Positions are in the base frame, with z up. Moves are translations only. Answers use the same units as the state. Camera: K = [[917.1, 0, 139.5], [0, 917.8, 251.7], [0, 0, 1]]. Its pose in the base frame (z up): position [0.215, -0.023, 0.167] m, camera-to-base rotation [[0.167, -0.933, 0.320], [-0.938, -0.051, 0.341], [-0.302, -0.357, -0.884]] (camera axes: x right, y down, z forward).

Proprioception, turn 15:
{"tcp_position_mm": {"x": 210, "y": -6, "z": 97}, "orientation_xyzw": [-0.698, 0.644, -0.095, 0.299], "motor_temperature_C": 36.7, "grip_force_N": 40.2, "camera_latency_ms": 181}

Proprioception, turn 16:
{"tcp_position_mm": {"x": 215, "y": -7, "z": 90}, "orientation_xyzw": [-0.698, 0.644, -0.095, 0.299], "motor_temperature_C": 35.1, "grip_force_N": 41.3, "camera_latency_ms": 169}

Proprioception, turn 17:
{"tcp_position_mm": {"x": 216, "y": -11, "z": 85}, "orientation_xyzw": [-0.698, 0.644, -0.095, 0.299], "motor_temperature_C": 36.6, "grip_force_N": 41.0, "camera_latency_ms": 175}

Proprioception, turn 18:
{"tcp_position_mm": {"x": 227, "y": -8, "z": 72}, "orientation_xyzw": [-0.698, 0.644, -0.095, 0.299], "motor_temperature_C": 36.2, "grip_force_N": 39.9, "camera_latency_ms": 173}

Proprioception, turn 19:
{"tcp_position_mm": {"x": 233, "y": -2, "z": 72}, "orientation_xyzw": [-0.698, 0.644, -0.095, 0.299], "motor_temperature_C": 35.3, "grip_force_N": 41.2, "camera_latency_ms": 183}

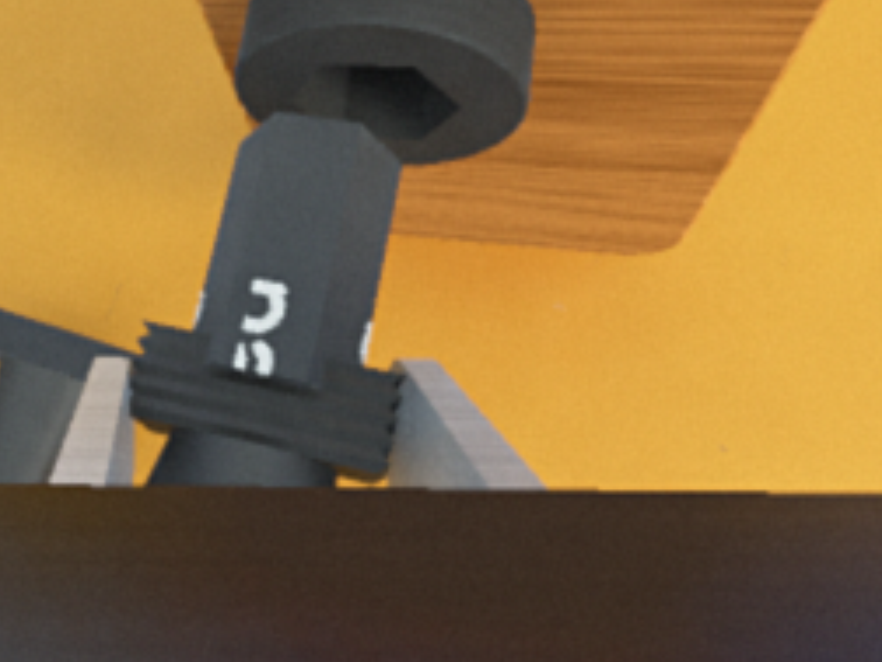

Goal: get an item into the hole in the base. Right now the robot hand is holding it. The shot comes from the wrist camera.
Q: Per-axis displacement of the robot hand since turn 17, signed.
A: {"x": 17, "y": 9, "z": -13}
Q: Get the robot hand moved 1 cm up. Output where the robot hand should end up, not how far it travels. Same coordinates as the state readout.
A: {"x": 233, "y": -2, "z": 82}
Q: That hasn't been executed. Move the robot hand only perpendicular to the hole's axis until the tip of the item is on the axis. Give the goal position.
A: {"x": 233, "y": -7, "z": 72}
